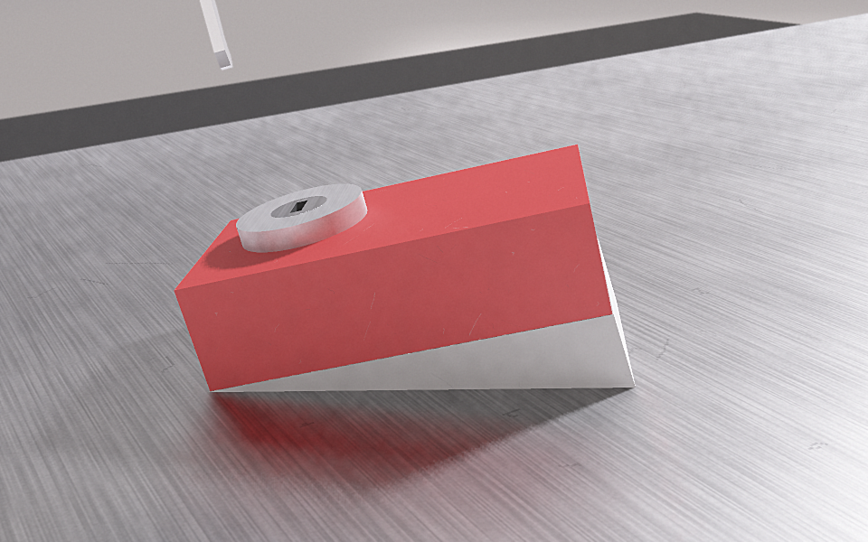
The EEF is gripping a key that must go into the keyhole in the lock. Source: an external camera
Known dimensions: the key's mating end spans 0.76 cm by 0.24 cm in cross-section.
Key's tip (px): (226, 67)
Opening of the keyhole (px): (298, 206)
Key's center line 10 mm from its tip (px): (214, 24)
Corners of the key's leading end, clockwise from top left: (220, 68), (230, 65), (232, 67), (222, 70)
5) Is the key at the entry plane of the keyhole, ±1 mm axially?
No
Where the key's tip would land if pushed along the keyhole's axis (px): (272, 212)
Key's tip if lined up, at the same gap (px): (254, 60)
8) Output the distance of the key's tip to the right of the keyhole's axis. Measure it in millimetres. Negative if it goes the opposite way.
-6.3
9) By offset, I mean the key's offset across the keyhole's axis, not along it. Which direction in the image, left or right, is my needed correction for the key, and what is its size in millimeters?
Right, 6.3 mm
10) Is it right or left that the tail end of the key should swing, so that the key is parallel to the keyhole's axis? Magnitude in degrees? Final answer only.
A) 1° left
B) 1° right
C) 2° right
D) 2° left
D
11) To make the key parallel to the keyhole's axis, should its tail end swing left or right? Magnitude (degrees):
Left, 2°
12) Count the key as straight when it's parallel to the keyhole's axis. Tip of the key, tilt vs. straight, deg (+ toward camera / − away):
19°
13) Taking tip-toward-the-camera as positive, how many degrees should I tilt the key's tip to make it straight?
-19 degrees
